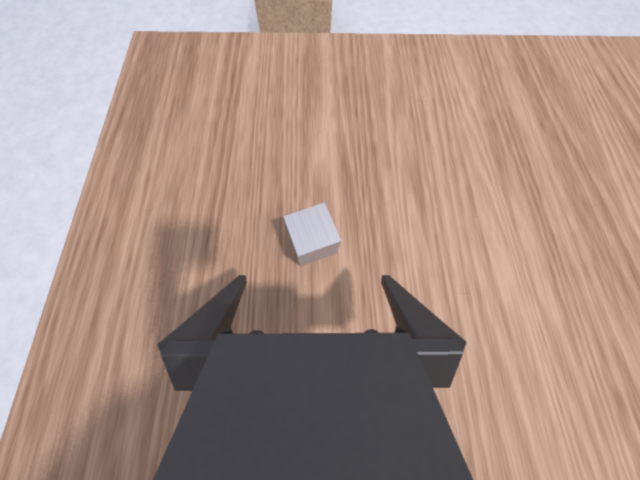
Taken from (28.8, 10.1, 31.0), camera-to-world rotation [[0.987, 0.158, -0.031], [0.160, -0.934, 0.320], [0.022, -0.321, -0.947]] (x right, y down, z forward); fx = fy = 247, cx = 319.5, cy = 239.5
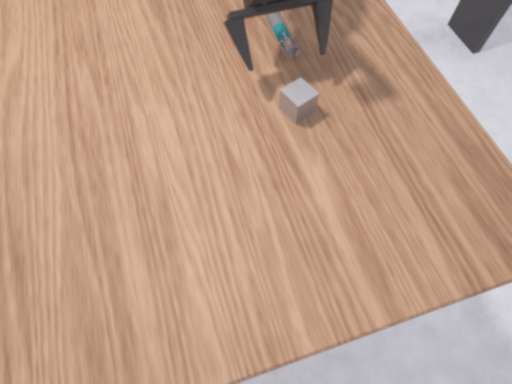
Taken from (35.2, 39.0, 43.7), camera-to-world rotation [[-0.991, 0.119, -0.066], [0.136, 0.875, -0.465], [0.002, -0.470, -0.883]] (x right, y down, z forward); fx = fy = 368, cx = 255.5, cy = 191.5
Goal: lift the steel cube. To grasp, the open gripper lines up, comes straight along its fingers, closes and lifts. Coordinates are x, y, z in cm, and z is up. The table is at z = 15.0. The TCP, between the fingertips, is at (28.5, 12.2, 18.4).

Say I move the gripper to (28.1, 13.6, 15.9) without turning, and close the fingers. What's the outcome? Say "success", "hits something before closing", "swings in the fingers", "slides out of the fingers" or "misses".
slides out of the fingers
